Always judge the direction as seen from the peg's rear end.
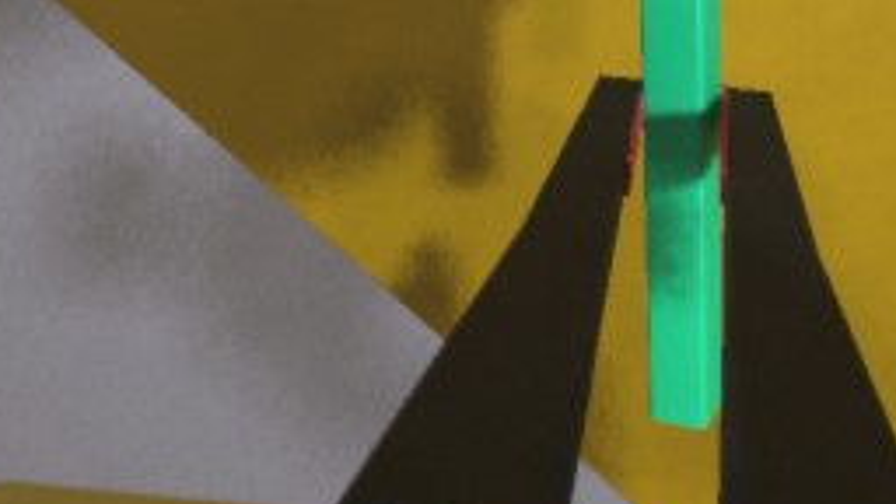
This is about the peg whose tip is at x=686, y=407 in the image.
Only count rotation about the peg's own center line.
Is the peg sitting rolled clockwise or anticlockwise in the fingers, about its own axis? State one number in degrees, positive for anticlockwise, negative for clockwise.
-17

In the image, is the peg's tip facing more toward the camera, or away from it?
away
